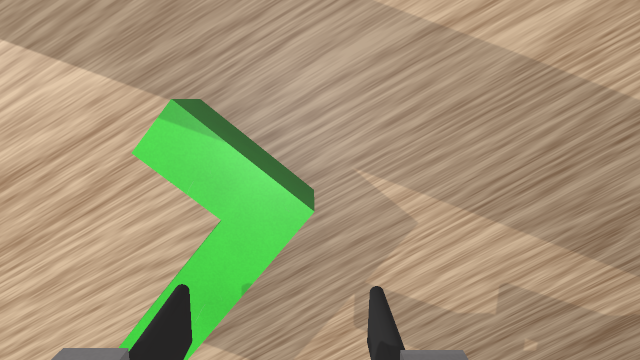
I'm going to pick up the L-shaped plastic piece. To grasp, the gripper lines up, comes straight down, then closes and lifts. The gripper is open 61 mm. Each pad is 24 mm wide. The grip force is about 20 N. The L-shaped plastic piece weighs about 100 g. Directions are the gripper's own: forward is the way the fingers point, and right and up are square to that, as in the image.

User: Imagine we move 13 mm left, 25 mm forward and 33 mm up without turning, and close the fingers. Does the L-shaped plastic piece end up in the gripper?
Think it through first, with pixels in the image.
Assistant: Open fingertips: [174, 201] and [330, 204]
Their height above the table: 22 mm
Way in: clear.
The fingers overlap it by 12 mm from their tips.
Width at the pads: 50 mm
Once gripped, the pads press on it about 25° from head-on.
Weight: about 100 g
Center of mass: [217, 236], 23 mm horizontally from the middle of where it's gripped
The pads can hold that.
Answer: Yes
